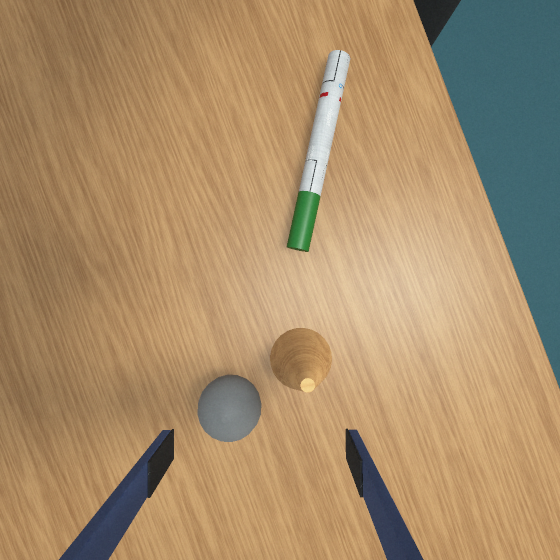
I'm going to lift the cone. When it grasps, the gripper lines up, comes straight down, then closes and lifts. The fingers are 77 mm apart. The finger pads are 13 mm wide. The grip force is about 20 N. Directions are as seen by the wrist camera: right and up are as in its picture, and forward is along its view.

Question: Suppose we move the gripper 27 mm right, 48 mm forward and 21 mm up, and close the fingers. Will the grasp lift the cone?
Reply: Yes

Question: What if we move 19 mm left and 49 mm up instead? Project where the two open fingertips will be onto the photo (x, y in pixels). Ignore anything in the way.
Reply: (131, 334) and (302, 333)

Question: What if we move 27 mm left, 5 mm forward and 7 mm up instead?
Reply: (119, 423) and (285, 422)

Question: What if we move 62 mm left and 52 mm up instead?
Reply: (36, 329) and (207, 328)

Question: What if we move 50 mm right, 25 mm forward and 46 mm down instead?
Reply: (285, 508) and (433, 508)

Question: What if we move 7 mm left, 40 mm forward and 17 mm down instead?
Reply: (182, 441) and (319, 440)

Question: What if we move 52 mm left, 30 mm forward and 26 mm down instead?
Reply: (94, 464) and (238, 464)

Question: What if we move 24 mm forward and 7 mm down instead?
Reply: (188, 436) and (337, 436)

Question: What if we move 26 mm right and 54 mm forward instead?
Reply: (244, 401) and (372, 401)
